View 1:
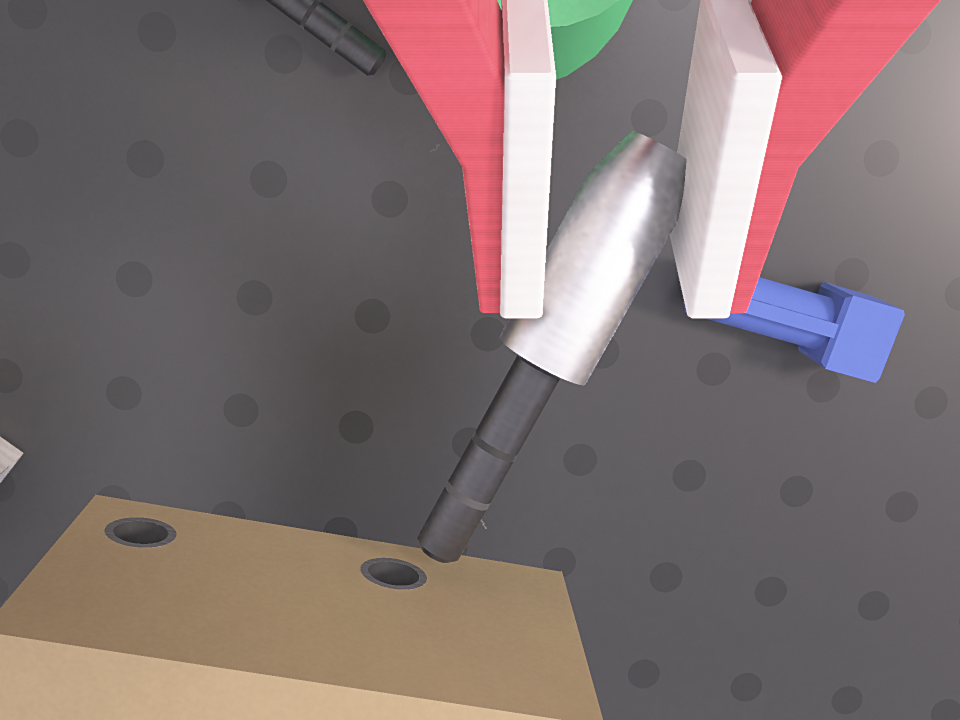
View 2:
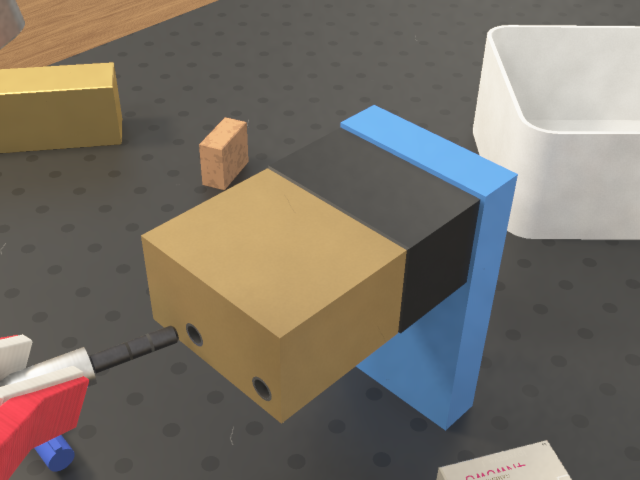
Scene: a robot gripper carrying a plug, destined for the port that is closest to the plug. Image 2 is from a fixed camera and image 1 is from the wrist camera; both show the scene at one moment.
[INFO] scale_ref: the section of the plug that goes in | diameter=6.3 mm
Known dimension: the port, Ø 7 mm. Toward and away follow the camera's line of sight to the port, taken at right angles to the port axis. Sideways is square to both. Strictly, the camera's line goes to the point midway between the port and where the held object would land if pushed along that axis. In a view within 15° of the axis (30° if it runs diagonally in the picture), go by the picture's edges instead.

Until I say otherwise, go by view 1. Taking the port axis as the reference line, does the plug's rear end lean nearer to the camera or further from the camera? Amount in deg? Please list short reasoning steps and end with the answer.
If it were straight, the plug would be seen about 66° from end-on
It's seen about 70° from end-on
Its rear end leans 70 - 66 = 4° further from the camera, so its tip points nearer to the camera
=> further, 4 deg
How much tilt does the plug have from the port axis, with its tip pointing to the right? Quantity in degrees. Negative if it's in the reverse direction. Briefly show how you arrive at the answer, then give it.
Tip at (435, 553)
50 mm back along its center line: (618, 223)
If it were straight, that would be at (510, 184)
The difference has a component of 115.2 px to the right
At about 7.99 px/mm, that's 115.2 / 7.99 = 14.4 mm
Its rear end leans asin(14.4 / 50) = 17° that way, so its tip points to the left
=> -17
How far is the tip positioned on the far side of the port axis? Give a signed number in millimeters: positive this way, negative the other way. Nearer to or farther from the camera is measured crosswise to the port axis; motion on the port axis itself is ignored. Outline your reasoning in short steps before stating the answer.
View 1: tip at (435, 553), port at (393, 573)
View 2: tip at (176, 333), port at (194, 334)
Let g be the gap along the axis, d the offset away from view 1's camera, and s the offset to the right in view 1
s ≈ 4.9 mm
In view 1 it looks 3.6 mm out along the axis: 0.9 g + 0.43 d - 0.01 s = 3.6
In view 2 it looks -3.8 mm across the axis (down is positive): 0.58 d - 0.81 s = -3.8
Solving: g = 3.9 mm, d = 0.3 mm
=> 0.3
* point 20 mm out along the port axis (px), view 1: (420, 434)
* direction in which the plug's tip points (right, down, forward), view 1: [-0.47, 0.87, 0.17]
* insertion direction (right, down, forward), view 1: [-0.20, 0.95, 0.23]
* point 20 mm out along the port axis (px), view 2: (146, 365)
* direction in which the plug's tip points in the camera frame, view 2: [0.88, -0.31, 0.37]
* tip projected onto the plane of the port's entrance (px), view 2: (185, 327)
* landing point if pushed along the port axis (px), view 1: (429, 579)
